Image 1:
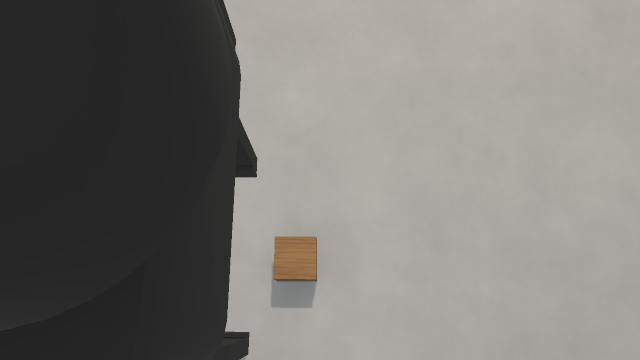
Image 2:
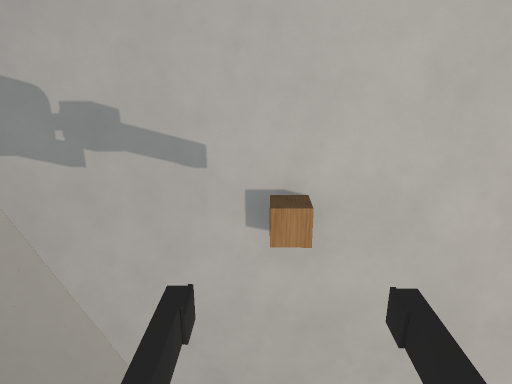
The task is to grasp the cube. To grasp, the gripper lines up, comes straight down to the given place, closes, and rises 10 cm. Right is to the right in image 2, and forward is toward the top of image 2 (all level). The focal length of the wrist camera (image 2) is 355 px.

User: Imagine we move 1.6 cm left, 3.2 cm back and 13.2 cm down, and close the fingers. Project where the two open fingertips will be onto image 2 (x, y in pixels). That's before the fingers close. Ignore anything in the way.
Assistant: (209, 232) and (303, 233)

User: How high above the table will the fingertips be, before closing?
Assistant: 1.0 cm

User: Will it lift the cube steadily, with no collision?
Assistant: No

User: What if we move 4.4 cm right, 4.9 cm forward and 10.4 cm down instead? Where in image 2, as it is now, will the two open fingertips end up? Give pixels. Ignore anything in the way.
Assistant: (295, 128) and (413, 128)

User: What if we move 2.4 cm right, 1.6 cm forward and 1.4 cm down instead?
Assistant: (259, 245) and (441, 247)

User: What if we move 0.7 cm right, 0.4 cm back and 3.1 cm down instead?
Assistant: (223, 266) and (378, 268)
